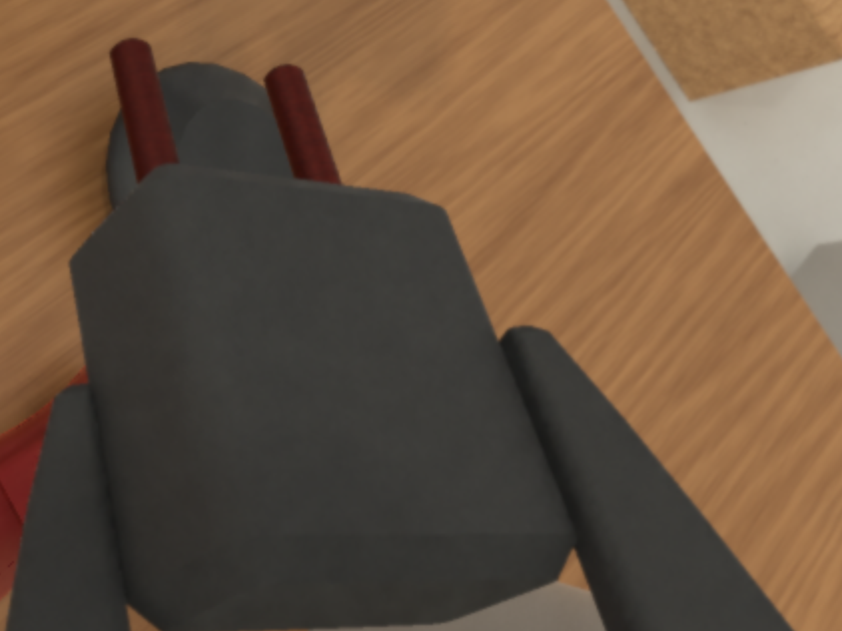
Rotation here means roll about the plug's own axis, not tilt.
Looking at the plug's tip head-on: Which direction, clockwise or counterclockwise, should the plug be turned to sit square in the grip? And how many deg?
Clockwise, 27°
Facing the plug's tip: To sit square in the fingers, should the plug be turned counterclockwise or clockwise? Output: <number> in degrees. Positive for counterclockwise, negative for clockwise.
-27
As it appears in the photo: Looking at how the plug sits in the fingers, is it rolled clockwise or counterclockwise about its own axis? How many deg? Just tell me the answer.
Clockwise, 27°
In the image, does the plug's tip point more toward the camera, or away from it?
Away
